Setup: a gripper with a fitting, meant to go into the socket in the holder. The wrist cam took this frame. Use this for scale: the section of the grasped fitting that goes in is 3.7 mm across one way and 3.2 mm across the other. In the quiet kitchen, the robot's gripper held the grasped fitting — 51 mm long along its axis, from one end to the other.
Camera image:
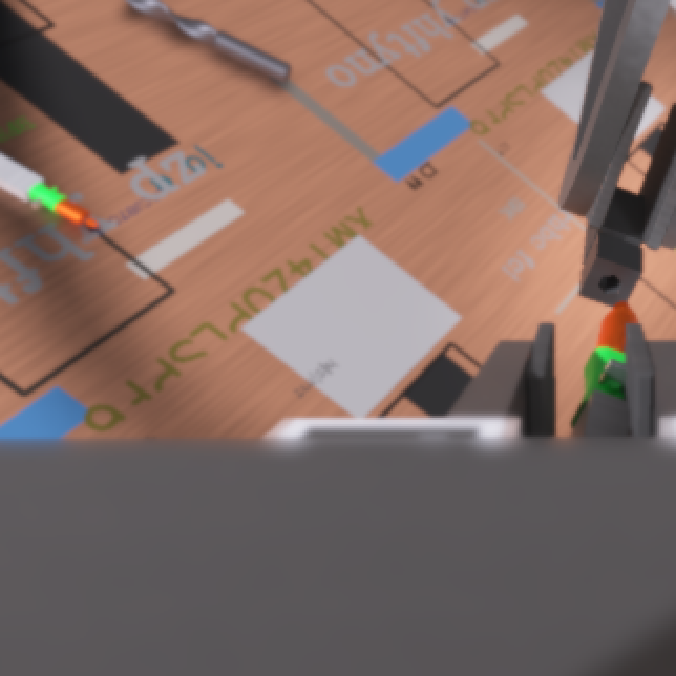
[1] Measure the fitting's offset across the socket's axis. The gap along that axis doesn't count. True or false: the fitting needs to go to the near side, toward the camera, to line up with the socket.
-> True
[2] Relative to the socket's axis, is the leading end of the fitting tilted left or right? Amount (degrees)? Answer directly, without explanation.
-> Right, 5°
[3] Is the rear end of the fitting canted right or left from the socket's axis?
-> Left
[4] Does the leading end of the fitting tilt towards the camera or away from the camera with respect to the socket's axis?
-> Away
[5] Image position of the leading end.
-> (623, 305)
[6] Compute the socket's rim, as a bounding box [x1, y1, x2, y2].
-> [598, 275, 621, 293]
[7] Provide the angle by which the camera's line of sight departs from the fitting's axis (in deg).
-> 36°
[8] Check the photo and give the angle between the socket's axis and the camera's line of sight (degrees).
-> 38°
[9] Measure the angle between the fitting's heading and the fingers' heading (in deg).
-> 25°
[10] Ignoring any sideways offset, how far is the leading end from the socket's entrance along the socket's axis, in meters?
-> 0.0025 m
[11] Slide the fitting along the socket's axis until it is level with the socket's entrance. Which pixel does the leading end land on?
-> (624, 294)
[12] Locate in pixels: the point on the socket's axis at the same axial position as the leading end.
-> (609, 294)
